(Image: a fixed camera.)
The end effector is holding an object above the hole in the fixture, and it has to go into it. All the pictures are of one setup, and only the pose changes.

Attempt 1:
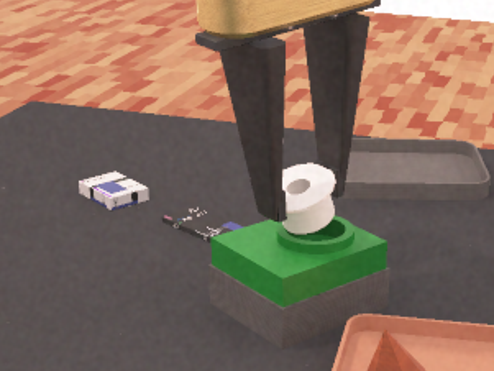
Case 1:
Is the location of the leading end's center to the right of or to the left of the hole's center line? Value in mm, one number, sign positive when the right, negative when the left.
-4.5

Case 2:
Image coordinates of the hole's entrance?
[315, 228]

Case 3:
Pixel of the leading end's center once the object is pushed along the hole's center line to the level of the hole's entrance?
[308, 225]

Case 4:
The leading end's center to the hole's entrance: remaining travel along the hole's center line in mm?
6.7 mm

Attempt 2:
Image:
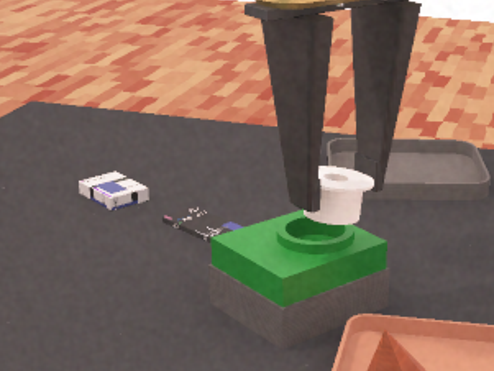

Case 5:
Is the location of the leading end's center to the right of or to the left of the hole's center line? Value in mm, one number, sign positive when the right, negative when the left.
10.1

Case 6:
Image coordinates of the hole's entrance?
[315, 228]

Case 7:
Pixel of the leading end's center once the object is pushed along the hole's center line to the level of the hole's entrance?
[331, 242]

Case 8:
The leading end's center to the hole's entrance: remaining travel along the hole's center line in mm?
18.5 mm

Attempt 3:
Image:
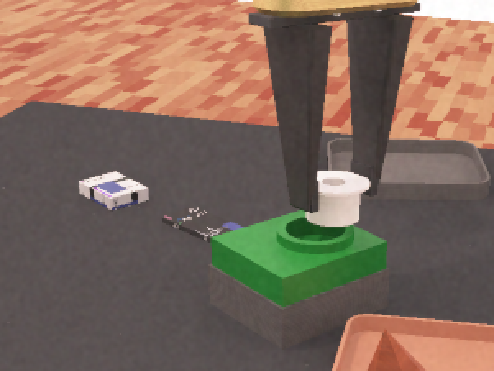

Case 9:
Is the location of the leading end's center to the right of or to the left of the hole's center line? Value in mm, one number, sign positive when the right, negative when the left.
11.2

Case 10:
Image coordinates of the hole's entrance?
[315, 228]

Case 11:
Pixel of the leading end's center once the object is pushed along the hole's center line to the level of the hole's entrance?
[332, 222]

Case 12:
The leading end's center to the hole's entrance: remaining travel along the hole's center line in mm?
3.9 mm

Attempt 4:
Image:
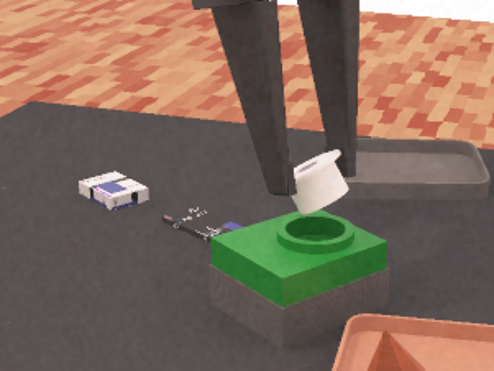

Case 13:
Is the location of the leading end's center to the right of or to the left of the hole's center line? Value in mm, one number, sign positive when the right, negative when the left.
5.7

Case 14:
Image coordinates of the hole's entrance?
[315, 228]

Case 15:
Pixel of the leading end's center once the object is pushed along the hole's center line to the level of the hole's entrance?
[324, 224]

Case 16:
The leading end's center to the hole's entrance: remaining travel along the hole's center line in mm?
17.1 mm

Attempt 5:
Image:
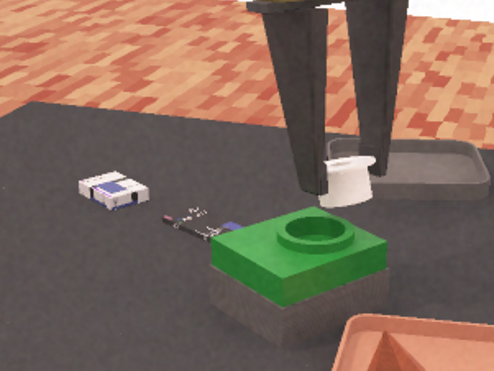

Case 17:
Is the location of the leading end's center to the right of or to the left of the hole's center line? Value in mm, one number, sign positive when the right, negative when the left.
20.0

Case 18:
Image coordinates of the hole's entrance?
[315, 228]

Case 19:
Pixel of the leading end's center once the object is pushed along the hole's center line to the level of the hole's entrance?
[345, 215]

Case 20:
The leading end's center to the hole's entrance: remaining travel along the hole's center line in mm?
11.2 mm

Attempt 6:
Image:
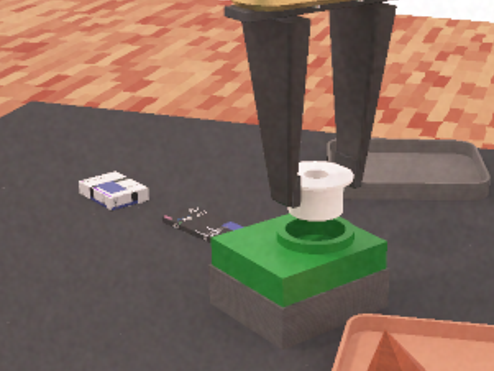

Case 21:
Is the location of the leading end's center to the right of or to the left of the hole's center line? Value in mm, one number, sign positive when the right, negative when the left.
0.0

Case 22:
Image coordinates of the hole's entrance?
[315, 228]

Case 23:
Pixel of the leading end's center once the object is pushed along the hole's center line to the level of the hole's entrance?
[315, 228]

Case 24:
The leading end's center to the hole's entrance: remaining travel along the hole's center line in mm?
13.0 mm
